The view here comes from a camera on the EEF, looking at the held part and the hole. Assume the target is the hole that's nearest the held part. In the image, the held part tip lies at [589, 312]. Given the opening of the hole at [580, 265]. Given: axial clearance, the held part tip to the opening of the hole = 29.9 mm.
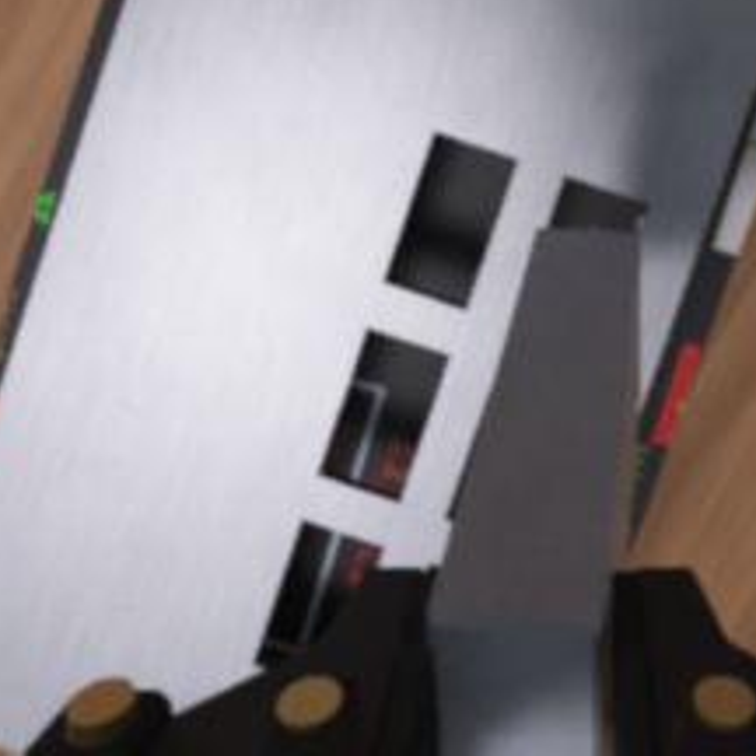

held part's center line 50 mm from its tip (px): [531, 662]
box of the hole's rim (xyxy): [511, 175, 649, 355]
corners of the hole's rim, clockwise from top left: [564, 175], [649, 204], [595, 355], [511, 326]
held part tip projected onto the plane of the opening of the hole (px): [591, 233]
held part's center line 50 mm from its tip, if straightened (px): [585, 565]
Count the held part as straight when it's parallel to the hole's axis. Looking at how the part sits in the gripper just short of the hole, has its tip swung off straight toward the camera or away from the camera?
Its tip has swung 12° toward the camera.
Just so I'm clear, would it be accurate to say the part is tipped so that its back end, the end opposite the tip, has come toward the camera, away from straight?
No
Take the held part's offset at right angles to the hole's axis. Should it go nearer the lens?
No
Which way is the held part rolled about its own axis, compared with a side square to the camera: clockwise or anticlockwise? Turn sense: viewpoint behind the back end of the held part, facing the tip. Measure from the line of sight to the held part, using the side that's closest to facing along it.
anticlockwise
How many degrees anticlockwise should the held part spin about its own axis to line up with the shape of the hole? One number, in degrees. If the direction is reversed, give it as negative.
-18
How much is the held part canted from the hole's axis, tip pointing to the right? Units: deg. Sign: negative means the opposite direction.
5
